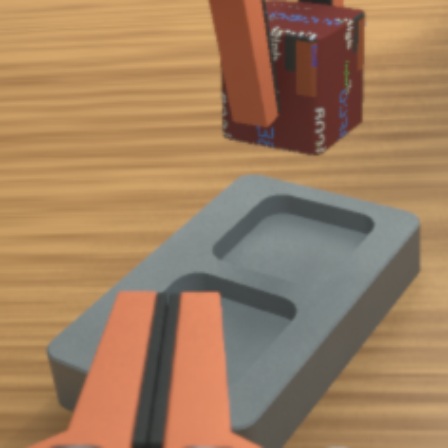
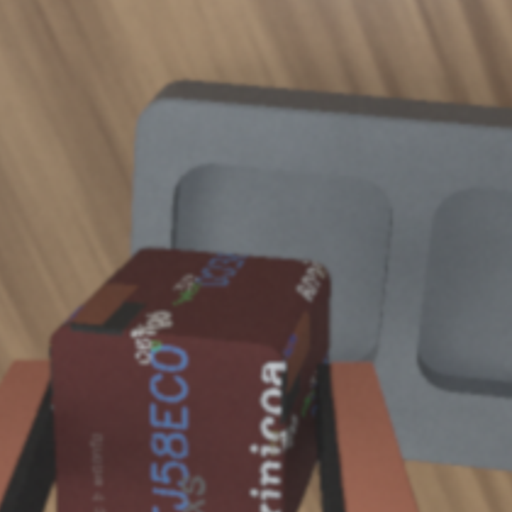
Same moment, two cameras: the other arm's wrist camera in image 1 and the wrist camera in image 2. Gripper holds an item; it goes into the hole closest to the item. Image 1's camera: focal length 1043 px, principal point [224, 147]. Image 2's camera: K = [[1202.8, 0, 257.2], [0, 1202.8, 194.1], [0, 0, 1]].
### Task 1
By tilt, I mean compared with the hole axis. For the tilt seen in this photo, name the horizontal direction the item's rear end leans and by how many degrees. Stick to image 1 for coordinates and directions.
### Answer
Right, 4°

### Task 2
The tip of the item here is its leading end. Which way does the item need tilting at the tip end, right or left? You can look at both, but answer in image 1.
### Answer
Right

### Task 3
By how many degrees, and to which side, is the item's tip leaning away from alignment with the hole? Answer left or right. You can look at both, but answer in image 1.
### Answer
4 degrees, left

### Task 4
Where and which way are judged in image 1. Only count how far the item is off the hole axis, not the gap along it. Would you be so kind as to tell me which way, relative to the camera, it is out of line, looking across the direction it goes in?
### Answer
Away from the camera

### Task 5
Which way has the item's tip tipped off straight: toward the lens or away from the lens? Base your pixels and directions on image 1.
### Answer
Toward the lens, by 7°.

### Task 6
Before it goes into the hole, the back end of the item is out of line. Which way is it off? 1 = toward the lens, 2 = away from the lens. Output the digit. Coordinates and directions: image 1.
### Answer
2

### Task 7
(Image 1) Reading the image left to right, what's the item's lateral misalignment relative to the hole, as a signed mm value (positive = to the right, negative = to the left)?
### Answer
+2.5 mm

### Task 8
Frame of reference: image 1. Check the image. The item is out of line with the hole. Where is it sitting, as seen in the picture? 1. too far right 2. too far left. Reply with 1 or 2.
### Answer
1

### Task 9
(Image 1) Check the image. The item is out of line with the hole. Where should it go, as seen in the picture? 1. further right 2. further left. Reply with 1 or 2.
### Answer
2

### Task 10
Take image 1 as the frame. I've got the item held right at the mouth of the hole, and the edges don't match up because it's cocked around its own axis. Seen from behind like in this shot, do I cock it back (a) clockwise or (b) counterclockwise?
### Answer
a

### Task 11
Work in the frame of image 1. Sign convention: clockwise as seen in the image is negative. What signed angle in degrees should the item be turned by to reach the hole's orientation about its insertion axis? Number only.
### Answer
-4
